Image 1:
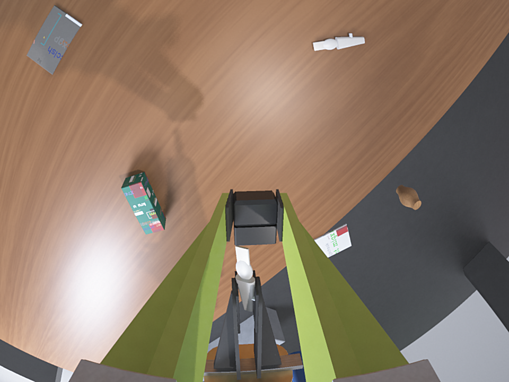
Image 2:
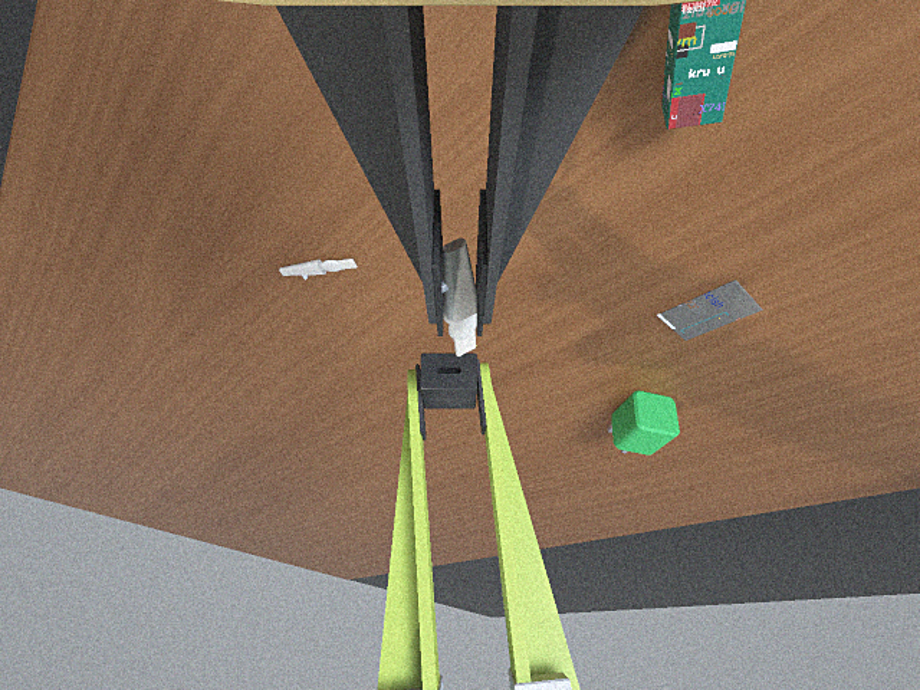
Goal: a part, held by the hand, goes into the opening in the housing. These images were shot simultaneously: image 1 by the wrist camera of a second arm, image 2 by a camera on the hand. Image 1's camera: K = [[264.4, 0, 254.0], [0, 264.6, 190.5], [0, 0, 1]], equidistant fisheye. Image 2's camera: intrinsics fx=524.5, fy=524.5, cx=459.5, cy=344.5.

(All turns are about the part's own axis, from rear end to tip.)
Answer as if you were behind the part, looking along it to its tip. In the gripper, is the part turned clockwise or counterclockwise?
Counterclockwise
